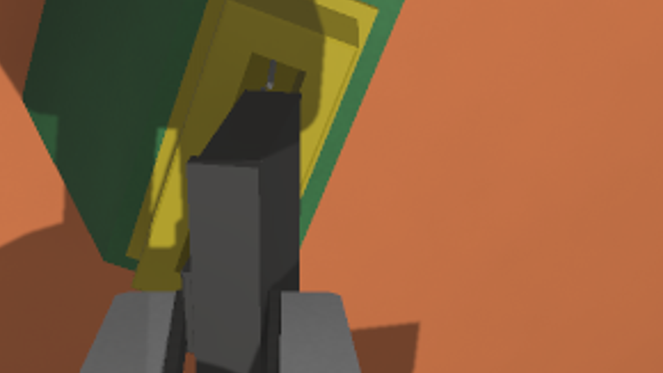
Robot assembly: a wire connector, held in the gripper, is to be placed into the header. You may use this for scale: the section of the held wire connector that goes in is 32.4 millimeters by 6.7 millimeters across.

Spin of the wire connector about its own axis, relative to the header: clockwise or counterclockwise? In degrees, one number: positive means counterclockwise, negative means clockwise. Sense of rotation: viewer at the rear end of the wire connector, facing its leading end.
20
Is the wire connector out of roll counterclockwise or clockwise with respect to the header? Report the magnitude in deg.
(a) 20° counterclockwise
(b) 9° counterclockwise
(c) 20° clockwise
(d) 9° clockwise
a
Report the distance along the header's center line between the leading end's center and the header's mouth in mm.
7.6 mm
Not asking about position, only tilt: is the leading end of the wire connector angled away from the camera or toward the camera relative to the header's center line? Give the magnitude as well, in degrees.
away, 2°
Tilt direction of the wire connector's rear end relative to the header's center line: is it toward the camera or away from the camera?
toward
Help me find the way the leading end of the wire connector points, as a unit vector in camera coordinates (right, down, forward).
[0.17, -0.50, 0.85]
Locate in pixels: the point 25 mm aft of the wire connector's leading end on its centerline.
(229, 313)
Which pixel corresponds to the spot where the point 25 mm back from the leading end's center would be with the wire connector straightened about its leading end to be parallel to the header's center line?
(261, 326)
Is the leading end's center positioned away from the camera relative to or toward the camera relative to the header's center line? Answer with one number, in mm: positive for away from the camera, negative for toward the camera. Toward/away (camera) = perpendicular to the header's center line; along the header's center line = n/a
1.0
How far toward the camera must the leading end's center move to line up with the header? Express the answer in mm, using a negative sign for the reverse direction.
1.0
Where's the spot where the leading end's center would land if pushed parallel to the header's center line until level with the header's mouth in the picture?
(276, 191)
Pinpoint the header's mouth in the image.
(236, 177)
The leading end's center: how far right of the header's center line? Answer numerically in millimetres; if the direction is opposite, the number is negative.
5.4
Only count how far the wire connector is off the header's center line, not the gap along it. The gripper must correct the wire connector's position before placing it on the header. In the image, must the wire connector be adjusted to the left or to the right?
To the left
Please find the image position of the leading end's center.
(273, 218)
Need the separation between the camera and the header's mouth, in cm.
14.7 cm
